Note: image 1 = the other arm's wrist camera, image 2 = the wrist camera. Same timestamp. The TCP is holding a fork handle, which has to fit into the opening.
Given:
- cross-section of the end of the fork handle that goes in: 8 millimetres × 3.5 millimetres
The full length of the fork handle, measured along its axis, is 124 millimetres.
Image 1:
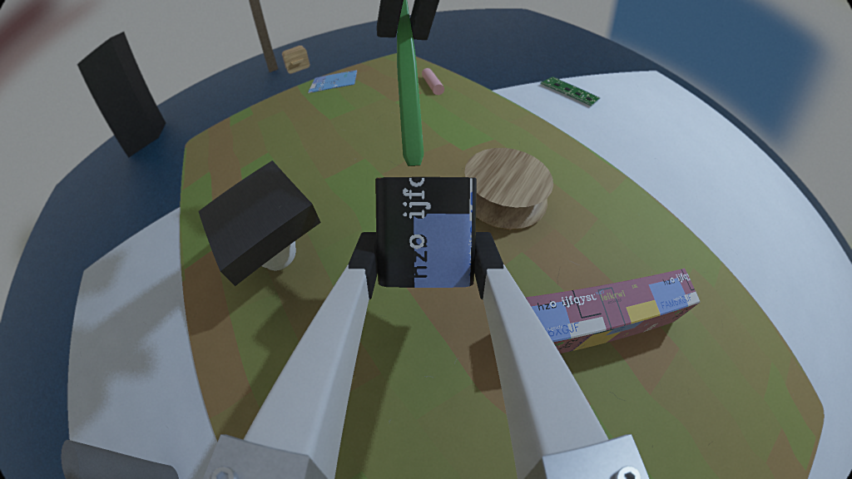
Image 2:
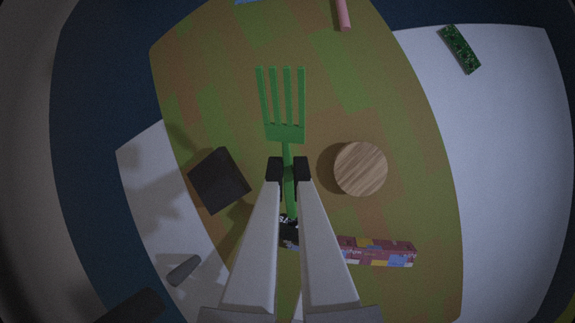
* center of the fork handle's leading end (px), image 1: (414, 165)
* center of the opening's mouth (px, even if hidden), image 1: (415, 178)
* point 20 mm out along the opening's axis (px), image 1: (415, 125)
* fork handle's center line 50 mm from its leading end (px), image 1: (405, 50)
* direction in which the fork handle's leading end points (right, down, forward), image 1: [0.08, 0.99, 0.10]
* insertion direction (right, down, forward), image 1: [0.00, 0.98, 0.18]
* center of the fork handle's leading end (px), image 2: (292, 217)
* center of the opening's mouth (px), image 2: (292, 222)
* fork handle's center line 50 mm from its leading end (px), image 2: (289, 183)
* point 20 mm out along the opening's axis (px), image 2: (292, 214)
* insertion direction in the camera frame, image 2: [0.00, 0.58, 0.81]
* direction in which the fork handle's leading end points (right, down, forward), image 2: [0.05, 0.65, 0.76]
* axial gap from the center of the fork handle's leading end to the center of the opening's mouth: 5 mm
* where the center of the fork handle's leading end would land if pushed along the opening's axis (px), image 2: (292, 219)
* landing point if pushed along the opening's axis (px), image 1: (414, 178)
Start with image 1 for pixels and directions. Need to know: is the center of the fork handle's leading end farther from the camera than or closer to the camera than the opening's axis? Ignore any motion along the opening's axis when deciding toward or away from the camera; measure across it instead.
farther
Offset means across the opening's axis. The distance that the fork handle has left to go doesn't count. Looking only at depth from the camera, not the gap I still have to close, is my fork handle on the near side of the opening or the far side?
It's on the far side.
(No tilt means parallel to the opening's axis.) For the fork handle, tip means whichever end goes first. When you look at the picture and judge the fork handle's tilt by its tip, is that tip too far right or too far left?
The tip is too far right.
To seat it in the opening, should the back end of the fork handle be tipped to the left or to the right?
right
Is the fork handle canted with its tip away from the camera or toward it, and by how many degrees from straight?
Tip toward the camera, 4.5°
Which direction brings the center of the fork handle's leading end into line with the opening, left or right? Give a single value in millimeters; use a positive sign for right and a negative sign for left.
1
